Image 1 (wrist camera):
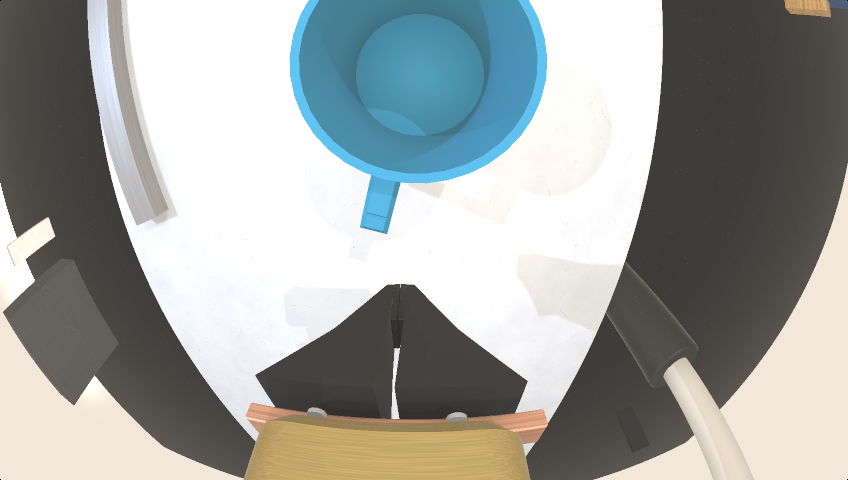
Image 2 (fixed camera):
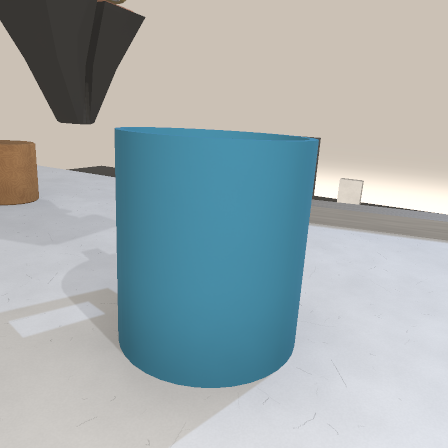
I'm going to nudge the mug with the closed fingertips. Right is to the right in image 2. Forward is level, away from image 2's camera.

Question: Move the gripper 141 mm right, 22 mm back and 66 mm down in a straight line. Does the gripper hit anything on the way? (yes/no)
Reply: yes
